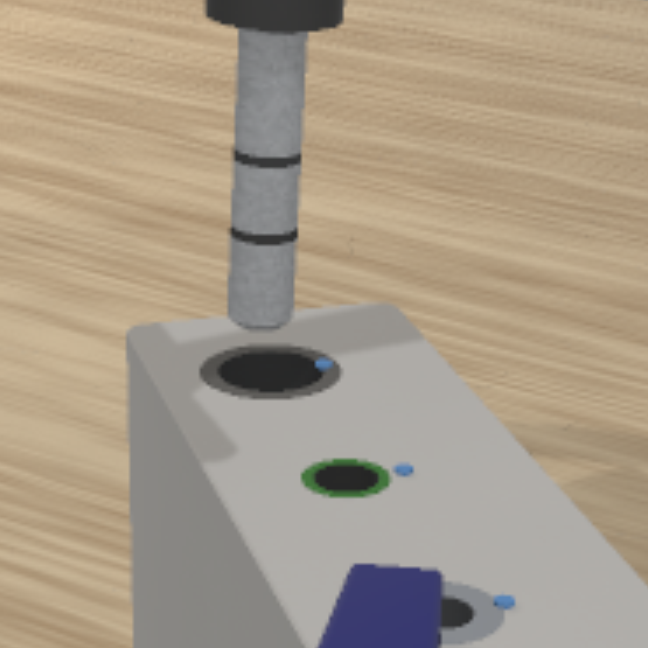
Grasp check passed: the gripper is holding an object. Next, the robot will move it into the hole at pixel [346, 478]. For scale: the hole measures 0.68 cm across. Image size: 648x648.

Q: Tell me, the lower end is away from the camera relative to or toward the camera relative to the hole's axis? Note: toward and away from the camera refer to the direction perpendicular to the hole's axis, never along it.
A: toward
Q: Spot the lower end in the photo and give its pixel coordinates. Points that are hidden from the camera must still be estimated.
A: (259, 323)
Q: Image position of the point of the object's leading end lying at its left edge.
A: (236, 322)
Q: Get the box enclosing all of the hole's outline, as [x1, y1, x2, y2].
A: [312, 464, 379, 492]
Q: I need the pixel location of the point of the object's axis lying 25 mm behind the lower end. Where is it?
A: (271, 69)
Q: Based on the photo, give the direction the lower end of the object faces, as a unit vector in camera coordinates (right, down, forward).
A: [-0.07, 0.93, 0.35]
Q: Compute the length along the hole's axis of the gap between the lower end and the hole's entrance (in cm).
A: 1.90 cm
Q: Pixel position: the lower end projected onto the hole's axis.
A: (349, 304)
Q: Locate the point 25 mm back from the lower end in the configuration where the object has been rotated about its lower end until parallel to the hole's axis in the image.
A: (260, 70)
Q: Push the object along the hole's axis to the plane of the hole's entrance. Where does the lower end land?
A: (259, 501)
